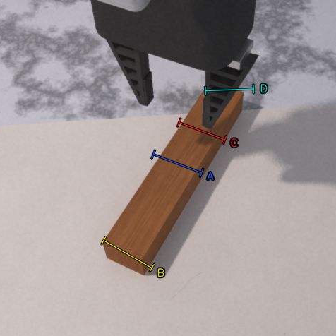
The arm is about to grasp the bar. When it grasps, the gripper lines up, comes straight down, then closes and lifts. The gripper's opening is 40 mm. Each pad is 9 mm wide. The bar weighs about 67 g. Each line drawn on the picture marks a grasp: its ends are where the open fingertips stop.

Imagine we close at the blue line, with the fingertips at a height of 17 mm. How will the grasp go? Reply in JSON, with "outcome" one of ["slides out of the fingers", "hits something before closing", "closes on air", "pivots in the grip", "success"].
{"outcome": "success"}
